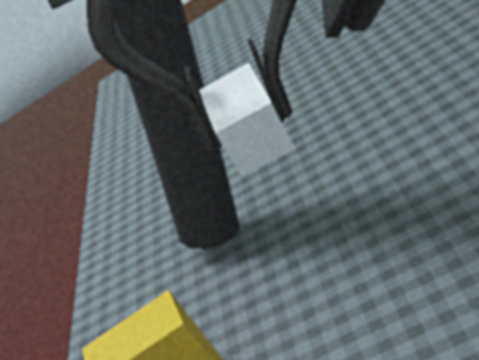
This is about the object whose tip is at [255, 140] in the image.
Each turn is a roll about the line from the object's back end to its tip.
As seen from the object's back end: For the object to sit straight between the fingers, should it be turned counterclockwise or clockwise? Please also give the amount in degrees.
counterclockwise, 5°
